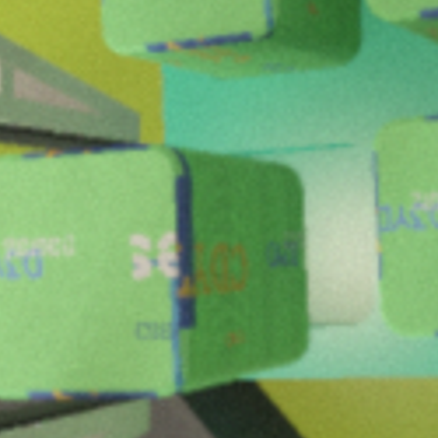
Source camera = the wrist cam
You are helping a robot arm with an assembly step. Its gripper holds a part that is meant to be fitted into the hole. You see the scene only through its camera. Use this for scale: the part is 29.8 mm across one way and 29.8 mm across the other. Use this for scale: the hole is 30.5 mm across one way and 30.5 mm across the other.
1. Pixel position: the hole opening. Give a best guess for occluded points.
(287, 237)
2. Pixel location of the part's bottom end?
(217, 266)
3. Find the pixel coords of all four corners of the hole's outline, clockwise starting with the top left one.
(206, 154), (366, 141), (375, 325), (212, 329)
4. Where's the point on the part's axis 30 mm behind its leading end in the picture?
(111, 271)
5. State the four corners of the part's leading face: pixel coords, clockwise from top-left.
(132, 179), (300, 167), (307, 359), (138, 361)
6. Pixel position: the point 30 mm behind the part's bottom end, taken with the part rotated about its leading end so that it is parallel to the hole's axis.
(102, 272)
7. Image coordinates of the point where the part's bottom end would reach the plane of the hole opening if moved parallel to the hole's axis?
(289, 262)
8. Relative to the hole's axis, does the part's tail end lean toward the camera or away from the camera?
Toward
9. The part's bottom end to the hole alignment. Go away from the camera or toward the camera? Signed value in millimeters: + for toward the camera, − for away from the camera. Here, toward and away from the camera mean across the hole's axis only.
-0.2
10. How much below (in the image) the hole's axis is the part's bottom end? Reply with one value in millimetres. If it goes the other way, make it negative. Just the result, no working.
4.3
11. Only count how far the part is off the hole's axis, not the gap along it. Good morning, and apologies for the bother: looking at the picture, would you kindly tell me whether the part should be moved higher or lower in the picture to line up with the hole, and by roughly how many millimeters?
Higher, by 4.3 mm
